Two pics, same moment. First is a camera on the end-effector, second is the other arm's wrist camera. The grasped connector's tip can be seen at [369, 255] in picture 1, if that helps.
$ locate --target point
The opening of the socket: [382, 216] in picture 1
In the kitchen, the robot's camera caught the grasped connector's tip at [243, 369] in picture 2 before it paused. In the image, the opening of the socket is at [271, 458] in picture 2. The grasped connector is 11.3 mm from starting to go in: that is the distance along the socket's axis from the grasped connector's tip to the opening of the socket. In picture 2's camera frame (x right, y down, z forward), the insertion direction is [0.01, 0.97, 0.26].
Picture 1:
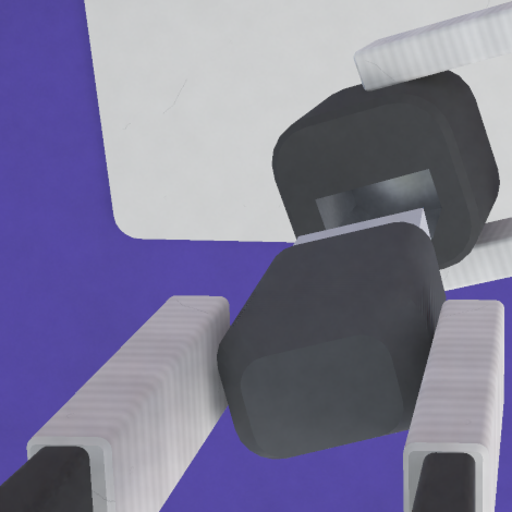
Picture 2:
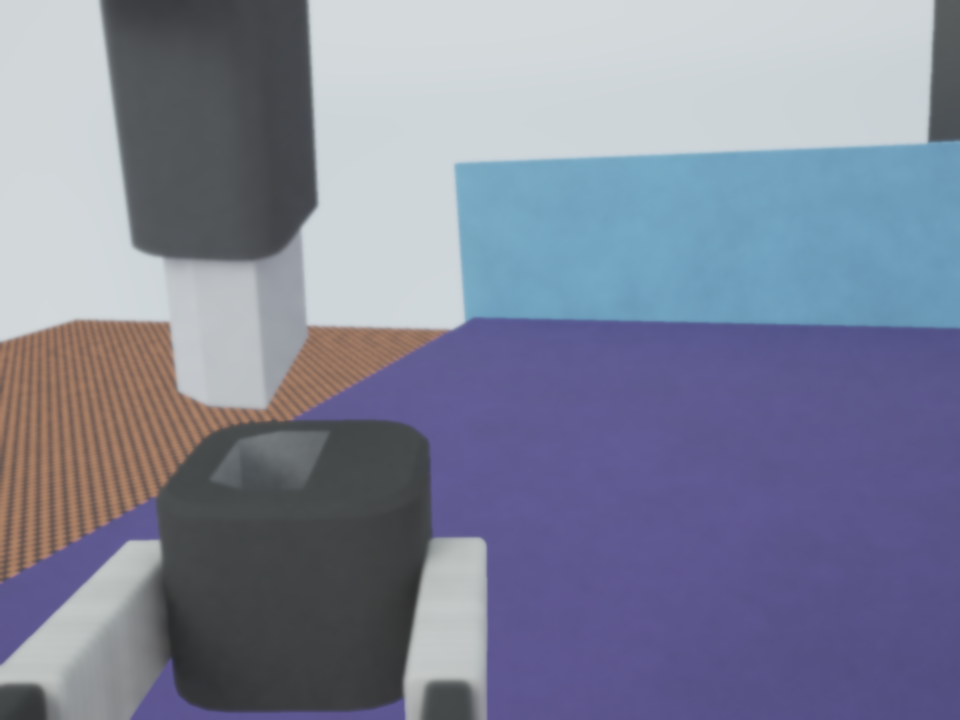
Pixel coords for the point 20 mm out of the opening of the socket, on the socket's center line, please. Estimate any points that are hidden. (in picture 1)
[349, 259]
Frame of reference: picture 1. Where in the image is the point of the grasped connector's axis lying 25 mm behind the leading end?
[352, 305]
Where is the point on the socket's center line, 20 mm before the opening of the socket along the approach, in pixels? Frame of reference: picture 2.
[259, 298]
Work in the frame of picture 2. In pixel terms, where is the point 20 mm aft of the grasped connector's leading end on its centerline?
[229, 207]
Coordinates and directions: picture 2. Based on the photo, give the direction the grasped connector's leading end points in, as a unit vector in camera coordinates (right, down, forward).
[-0.02, 0.90, 0.43]
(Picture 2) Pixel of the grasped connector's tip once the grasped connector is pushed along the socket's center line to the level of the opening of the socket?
[250, 458]
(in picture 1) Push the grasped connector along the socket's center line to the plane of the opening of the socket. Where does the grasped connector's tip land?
[386, 230]
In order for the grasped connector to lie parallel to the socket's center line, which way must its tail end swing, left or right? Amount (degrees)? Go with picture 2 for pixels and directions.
0 degrees
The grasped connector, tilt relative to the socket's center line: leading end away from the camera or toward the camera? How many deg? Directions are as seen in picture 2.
11 degrees away
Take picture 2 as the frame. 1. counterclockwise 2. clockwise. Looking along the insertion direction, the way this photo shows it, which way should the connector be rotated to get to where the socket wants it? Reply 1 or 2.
1
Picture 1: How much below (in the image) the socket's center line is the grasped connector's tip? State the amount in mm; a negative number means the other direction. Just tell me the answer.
2.5
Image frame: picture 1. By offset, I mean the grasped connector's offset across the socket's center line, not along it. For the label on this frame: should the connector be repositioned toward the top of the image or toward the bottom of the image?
Top
